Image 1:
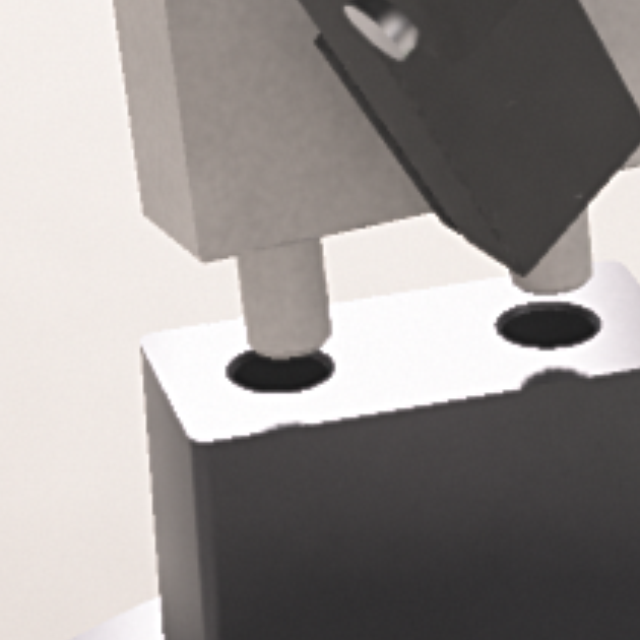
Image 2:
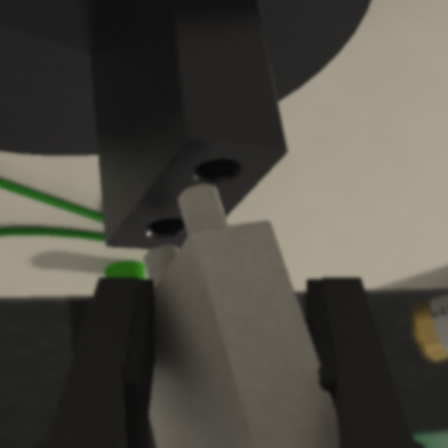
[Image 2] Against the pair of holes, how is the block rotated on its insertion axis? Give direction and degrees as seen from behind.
Anticlockwise 6°
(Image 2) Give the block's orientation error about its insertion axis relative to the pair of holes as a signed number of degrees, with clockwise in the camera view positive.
-6°
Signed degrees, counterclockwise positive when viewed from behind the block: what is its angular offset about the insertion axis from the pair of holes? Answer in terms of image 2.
+6
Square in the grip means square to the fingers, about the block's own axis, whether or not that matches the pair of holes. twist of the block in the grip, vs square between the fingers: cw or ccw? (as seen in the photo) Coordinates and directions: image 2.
cw
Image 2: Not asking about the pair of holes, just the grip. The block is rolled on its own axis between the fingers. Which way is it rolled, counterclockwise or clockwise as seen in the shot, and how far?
Clockwise, 20°
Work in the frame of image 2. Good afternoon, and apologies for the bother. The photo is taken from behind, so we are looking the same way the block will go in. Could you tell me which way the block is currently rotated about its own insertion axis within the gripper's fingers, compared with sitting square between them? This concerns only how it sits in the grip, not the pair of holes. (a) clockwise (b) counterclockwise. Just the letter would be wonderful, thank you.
a
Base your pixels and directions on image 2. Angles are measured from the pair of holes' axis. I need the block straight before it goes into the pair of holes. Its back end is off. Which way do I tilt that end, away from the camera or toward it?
Toward the camera.
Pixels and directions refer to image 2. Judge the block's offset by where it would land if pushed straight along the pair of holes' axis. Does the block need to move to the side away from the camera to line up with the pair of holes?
Yes
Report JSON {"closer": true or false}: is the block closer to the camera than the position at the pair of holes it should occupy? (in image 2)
{"closer": true}
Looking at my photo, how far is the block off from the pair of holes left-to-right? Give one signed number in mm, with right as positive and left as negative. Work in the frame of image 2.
-2.7 mm
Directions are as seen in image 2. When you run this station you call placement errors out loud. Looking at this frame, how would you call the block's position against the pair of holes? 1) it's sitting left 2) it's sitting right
1
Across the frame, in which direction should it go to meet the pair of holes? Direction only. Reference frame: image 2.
right
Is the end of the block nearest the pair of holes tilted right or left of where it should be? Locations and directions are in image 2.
left
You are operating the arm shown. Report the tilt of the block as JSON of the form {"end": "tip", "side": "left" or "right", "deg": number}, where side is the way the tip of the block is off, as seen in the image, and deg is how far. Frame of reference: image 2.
{"end": "tip", "side": "left", "deg": 8}
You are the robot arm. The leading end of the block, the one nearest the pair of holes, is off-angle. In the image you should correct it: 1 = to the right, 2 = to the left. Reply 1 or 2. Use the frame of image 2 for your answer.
1
